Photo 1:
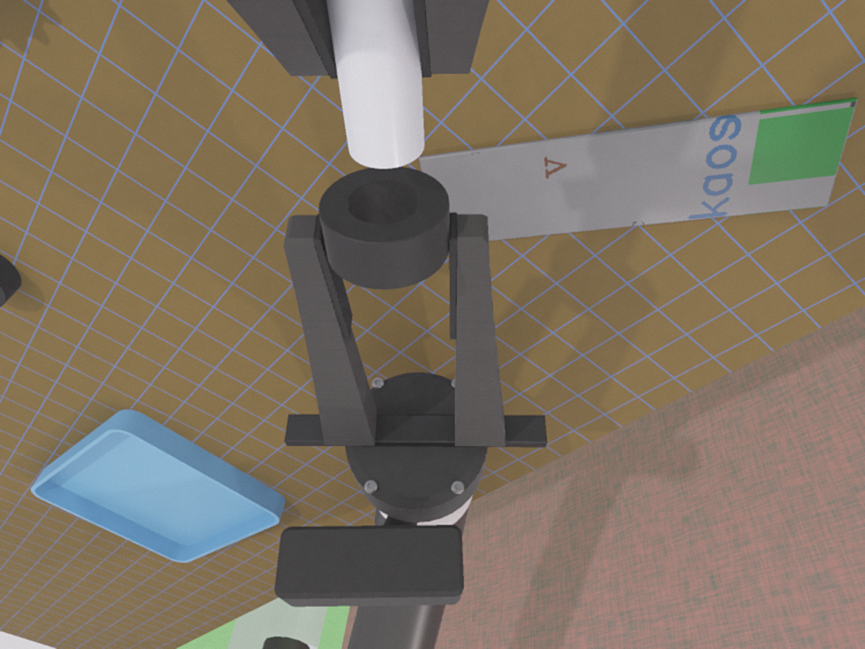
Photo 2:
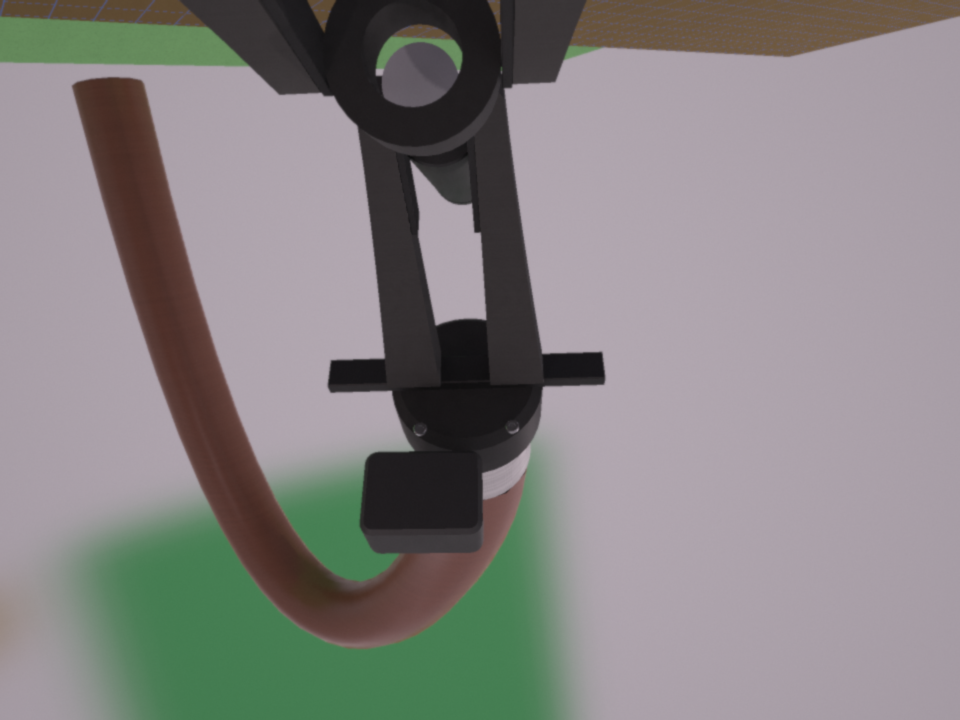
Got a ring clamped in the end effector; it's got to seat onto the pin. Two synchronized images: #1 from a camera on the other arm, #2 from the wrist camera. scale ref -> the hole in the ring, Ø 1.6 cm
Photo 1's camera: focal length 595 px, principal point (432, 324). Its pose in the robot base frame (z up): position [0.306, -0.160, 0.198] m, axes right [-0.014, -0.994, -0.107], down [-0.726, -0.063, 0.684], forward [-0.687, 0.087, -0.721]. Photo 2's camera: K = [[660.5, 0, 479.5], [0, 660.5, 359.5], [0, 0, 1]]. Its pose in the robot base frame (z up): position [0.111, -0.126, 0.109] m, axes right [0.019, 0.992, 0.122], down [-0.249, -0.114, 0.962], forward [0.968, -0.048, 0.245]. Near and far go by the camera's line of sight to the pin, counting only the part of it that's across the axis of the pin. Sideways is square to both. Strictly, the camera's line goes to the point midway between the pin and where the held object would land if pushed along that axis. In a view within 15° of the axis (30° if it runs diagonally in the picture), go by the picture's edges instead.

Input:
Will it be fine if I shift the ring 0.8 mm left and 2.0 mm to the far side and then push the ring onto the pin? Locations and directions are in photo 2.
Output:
No. Swing the ring's tail end 2.1° to the far side, pivoting on its leading end. Then make that move, and slide it straight on.

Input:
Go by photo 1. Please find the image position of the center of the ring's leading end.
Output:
(383, 201)

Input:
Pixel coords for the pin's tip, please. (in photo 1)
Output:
(386, 146)

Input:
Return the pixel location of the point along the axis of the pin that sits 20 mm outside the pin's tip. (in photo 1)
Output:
(394, 223)

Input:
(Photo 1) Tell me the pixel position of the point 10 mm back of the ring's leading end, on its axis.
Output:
(387, 237)

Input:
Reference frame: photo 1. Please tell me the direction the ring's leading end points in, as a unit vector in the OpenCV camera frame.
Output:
[-0.02, -0.68, -0.73]

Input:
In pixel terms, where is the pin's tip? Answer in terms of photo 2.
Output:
(420, 83)

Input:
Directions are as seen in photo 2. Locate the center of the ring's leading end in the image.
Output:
(421, 73)

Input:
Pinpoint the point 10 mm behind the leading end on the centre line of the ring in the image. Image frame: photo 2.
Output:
(413, 58)

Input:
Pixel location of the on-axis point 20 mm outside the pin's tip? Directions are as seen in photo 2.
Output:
(405, 50)

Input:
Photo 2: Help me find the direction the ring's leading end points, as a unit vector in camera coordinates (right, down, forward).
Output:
[0.03, -0.18, 0.98]

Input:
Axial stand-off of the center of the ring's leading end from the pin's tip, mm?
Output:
12.5 mm

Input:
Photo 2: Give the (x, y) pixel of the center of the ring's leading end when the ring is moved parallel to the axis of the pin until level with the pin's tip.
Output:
(428, 91)

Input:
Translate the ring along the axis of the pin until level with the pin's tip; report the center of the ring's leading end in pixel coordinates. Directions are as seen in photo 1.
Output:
(378, 150)

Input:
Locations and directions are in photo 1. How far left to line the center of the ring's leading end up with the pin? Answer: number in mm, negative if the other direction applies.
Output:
-1.7

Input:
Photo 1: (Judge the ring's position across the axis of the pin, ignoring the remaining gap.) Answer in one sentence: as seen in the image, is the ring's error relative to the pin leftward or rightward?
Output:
Its error is leftward.
